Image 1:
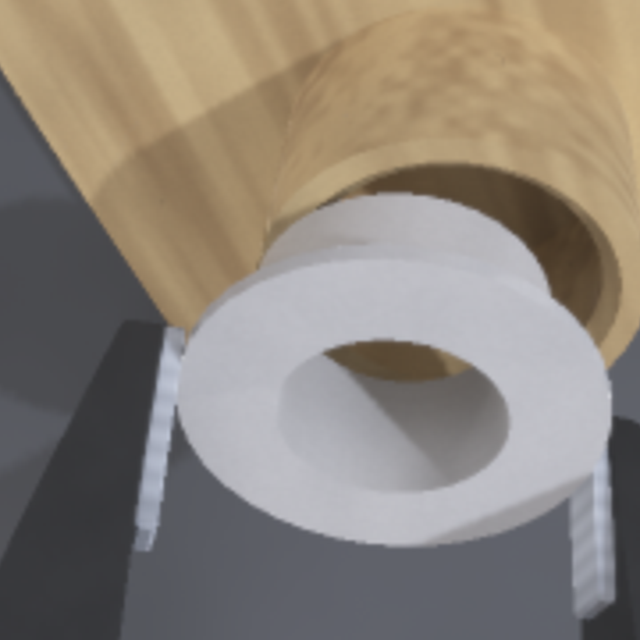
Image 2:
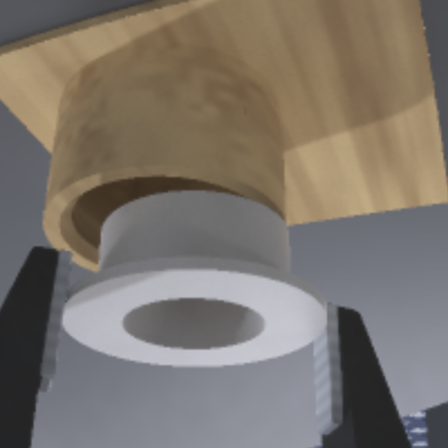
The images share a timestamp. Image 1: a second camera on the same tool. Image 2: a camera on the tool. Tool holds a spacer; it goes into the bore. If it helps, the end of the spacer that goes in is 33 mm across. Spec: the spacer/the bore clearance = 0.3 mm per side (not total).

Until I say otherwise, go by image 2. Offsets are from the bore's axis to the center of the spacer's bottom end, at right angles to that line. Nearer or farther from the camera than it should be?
nearer
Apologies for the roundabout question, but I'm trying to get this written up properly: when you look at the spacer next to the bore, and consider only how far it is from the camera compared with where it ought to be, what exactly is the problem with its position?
It's too close to the camera
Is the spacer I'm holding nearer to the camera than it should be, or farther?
It's nearer than it should be.
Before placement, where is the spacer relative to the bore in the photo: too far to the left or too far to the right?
It's too far to the right.
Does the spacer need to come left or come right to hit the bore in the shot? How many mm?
Left, 5.4 mm
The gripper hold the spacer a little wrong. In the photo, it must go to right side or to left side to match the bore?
Left side
